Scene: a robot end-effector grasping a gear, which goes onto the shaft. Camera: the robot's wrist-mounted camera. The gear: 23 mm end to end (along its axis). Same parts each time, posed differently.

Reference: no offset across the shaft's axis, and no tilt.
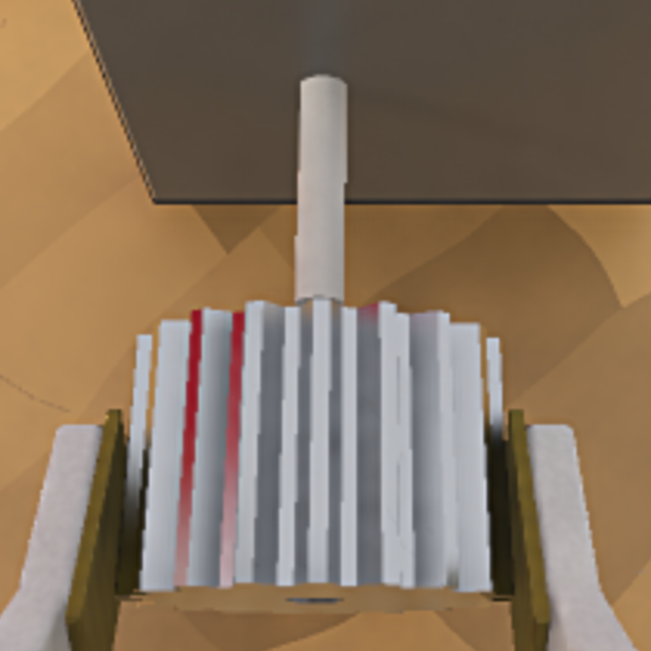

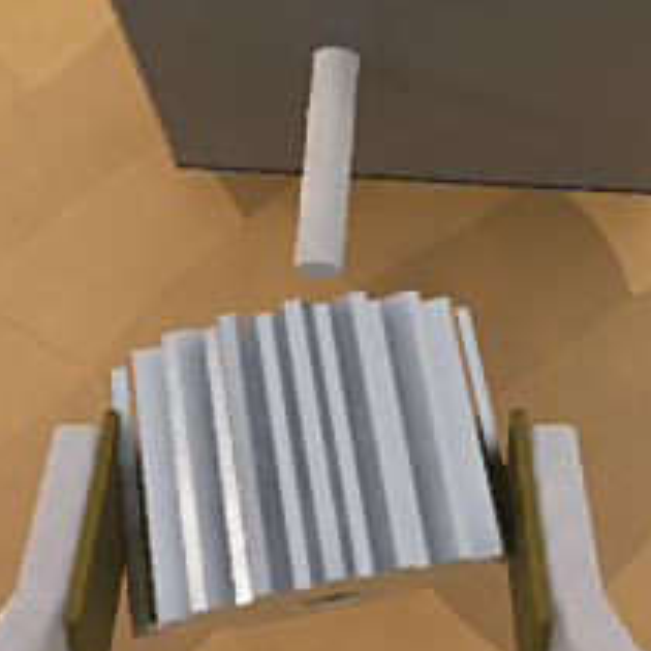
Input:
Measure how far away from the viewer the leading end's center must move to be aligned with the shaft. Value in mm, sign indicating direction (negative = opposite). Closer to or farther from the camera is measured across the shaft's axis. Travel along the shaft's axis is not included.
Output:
0.9
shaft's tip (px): [318, 269]
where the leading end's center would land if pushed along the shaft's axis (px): [300, 265]

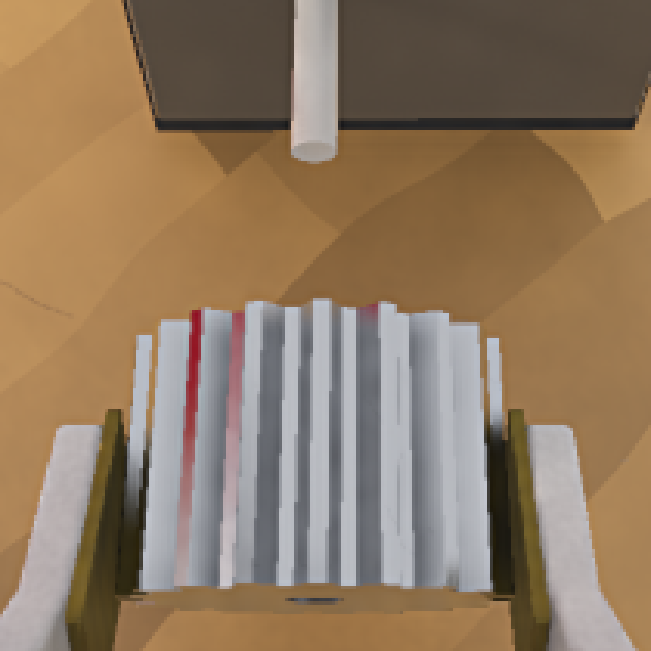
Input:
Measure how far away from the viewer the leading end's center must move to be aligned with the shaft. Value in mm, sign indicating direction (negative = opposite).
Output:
-0.9
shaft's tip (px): [314, 151]
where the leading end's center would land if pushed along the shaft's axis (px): [321, 155]

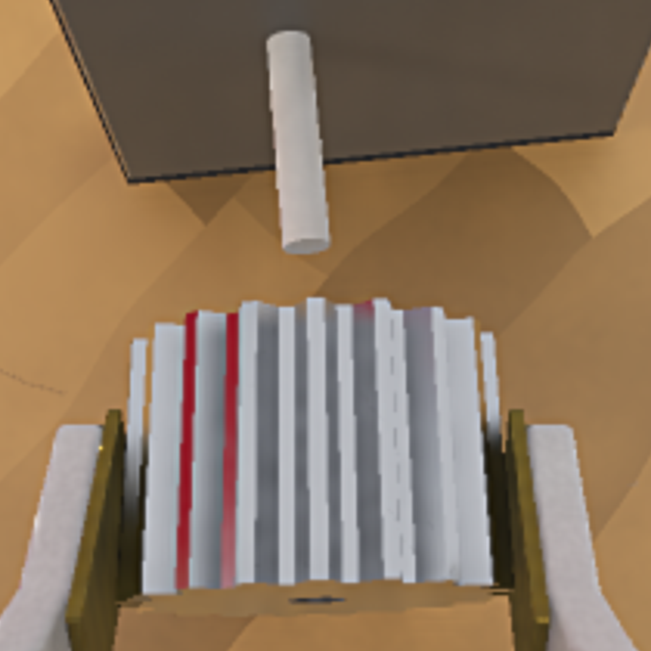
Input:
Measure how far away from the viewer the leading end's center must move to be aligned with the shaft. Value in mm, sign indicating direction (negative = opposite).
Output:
1.2
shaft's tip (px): [306, 246]
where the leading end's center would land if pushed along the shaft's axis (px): [304, 243]
